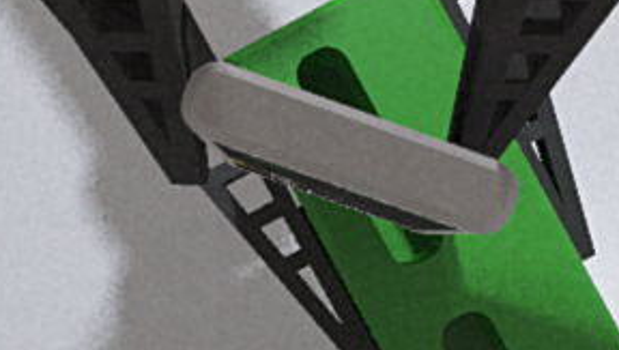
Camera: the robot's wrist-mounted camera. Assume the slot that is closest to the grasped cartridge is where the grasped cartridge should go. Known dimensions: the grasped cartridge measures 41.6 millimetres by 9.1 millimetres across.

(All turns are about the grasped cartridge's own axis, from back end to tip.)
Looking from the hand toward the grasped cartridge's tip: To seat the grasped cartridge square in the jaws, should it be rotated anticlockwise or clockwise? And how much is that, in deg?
19.7 deg anticlockwise
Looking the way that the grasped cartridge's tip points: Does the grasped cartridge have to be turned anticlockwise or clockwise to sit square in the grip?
anticlockwise
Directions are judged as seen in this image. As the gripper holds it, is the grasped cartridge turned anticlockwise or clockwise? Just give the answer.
clockwise
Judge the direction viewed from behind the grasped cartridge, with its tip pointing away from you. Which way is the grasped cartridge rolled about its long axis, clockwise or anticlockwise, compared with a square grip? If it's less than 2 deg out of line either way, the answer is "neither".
clockwise
